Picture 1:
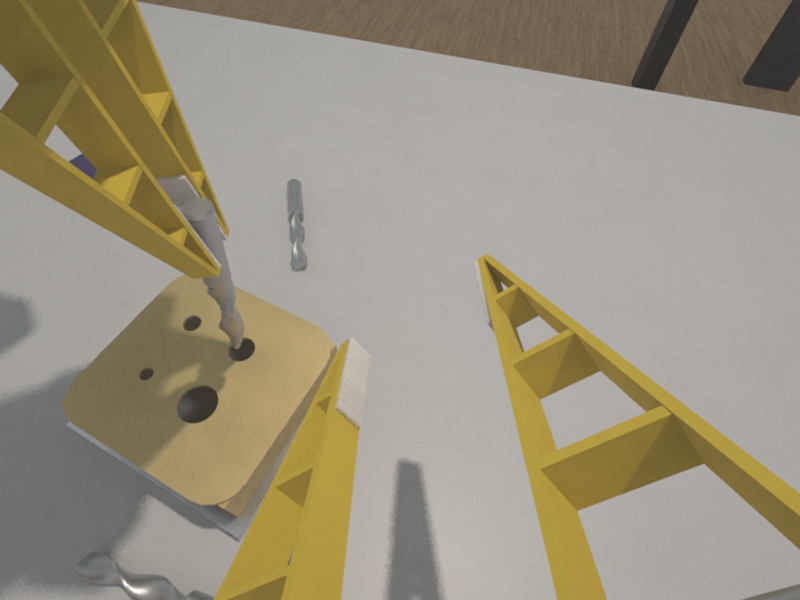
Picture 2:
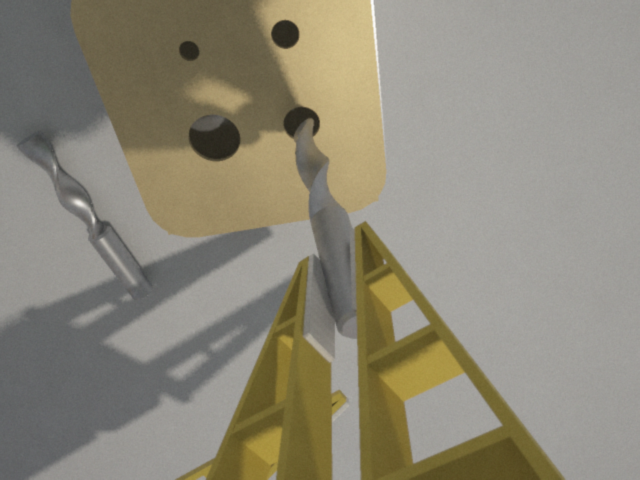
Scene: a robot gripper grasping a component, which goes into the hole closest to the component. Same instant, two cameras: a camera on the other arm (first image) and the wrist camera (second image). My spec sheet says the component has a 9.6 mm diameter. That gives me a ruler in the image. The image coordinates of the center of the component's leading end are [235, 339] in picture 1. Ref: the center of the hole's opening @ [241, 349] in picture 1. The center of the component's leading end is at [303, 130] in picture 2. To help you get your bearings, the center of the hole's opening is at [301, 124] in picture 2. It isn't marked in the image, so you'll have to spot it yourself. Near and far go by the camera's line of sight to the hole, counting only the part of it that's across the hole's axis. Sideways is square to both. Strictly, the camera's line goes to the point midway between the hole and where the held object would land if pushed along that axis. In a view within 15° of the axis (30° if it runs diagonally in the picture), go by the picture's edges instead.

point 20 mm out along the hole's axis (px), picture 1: [227, 326]
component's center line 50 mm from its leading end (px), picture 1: [213, 265]
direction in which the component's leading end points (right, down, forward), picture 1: [-0.14, 0.57, 0.81]
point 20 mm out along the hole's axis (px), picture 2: [304, 153]
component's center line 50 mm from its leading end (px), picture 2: [334, 238]
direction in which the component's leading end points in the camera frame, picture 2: [-0.17, -0.66, 0.73]
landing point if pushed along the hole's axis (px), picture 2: [302, 120]
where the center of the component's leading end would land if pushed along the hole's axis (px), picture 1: [240, 347]
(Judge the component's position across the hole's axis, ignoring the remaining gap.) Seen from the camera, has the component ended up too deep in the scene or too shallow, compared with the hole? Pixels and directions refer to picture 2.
Too shallow
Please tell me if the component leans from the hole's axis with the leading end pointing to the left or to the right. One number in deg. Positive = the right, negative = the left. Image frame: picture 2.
-6
